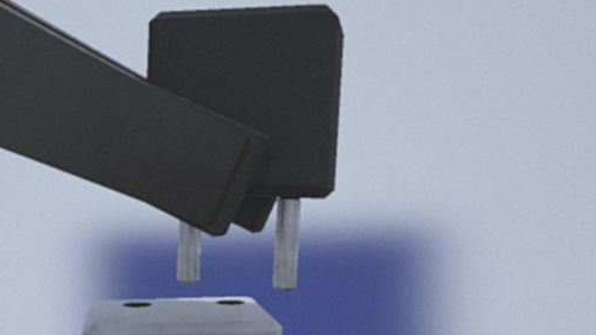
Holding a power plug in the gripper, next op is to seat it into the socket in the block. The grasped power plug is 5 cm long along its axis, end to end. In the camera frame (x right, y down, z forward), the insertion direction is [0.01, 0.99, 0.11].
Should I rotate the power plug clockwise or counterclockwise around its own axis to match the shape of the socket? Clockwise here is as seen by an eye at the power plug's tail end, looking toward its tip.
counterclockwise
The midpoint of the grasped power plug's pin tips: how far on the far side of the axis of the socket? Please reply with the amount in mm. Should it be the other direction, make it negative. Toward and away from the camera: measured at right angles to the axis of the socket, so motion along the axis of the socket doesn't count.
-6.4
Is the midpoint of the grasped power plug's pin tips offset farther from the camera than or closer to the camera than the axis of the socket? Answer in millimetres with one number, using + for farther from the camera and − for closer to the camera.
-6.4
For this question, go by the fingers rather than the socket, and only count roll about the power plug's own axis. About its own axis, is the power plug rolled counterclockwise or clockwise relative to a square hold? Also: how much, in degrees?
counterclockwise, 2.7°
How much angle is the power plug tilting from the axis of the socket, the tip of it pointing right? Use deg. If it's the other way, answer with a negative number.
-3.0
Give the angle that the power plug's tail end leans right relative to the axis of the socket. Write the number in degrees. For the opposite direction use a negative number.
3.0
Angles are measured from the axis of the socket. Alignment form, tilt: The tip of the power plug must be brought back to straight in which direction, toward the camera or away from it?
The tip must be brought back 2.3° away from the camera.
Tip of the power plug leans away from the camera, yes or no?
No
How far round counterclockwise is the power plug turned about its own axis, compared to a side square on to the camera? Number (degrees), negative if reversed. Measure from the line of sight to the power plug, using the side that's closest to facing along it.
-12.6
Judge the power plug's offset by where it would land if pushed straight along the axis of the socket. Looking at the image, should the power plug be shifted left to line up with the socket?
Yes
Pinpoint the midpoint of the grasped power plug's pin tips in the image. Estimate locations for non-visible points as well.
(235, 285)
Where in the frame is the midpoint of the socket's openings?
(184, 303)
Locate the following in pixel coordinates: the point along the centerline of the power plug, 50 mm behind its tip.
(248, 20)
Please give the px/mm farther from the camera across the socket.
0.9
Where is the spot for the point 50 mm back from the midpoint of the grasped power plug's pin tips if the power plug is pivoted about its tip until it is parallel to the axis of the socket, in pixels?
(234, 17)
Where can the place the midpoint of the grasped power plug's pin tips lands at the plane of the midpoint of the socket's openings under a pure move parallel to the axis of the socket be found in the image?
(235, 309)
